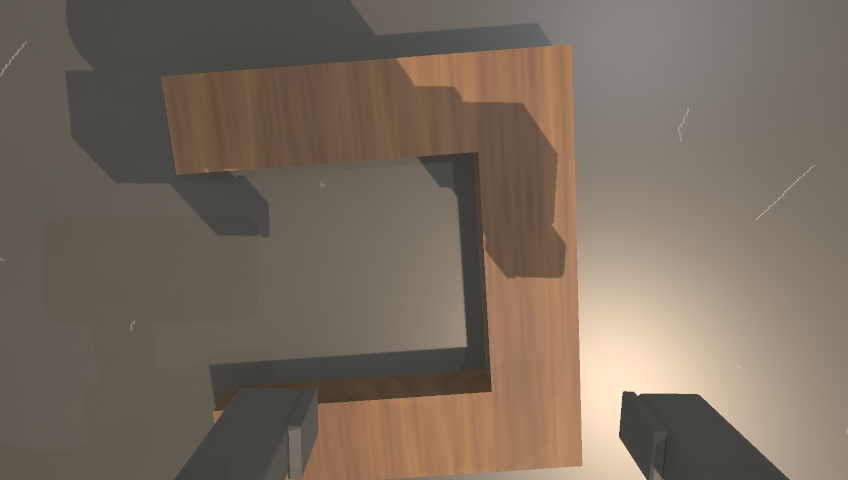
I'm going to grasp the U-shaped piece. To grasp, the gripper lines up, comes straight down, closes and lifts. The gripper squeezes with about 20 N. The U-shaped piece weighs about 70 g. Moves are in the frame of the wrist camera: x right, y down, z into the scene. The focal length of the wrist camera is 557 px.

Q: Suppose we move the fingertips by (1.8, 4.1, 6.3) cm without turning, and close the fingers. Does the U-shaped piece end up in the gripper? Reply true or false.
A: false

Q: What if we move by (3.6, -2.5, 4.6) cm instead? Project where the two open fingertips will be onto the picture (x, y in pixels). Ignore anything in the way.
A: (473, 274) and (689, 277)
